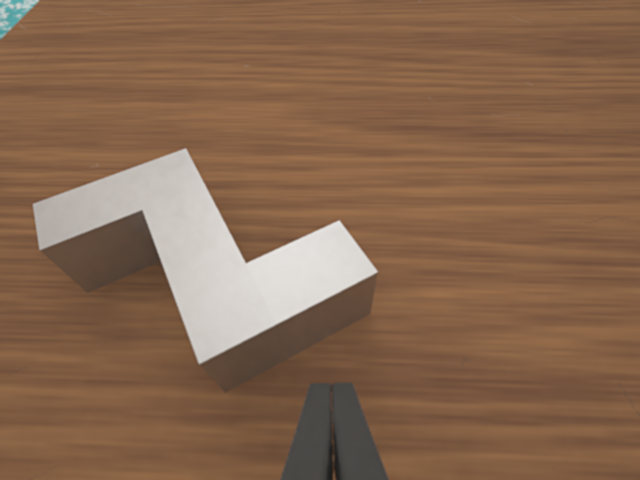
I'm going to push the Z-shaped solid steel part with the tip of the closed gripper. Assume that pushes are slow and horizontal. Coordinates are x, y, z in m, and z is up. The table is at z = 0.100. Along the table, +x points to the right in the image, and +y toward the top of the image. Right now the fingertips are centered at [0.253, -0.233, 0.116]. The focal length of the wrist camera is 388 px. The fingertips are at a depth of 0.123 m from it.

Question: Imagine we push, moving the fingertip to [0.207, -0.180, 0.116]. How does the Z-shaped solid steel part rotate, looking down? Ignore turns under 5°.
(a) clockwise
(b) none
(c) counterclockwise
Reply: b
